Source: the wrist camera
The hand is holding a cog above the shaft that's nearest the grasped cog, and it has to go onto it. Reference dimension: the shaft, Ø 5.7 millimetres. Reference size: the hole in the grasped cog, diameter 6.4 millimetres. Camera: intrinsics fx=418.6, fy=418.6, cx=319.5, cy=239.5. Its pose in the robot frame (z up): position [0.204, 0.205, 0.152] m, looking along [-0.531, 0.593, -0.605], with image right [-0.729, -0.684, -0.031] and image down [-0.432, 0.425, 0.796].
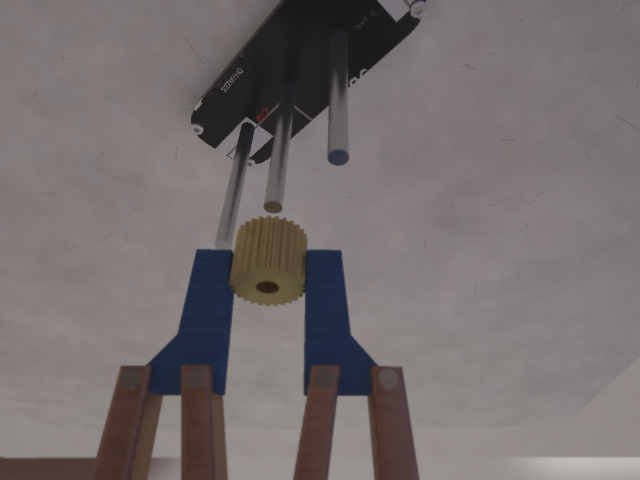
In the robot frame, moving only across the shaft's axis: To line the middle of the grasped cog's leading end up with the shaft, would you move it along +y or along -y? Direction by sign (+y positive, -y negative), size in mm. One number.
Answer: -3

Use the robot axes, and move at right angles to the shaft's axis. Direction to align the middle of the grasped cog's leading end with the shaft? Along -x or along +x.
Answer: +x

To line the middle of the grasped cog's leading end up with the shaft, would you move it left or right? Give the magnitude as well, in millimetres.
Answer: Left, 1 mm

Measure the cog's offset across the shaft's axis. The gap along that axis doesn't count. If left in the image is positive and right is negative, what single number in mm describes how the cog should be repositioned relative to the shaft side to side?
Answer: +1 mm

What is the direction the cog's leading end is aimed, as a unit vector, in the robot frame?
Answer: [0.01, 0.03, -1.00]

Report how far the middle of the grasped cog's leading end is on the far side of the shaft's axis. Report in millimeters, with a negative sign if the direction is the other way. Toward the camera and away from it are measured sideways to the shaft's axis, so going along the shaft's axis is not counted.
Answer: 4

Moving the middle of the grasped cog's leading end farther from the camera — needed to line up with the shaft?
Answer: No

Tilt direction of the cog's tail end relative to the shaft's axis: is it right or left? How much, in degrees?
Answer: Right, 1°

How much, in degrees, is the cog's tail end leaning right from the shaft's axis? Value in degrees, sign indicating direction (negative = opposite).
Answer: 1

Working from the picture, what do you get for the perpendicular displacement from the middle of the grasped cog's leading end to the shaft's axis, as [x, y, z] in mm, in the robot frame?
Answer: [2.9, -2.7, 0.0]

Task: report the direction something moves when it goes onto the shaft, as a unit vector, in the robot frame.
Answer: [0.00, 0.00, -1.00]

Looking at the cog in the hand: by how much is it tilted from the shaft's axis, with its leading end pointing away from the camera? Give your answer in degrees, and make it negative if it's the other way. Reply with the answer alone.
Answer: 1
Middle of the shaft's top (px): (273, 207)
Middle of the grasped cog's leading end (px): (272, 238)
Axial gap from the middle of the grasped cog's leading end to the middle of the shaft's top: 9 mm
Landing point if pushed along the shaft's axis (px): (275, 216)
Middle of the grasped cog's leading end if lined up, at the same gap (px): (270, 230)
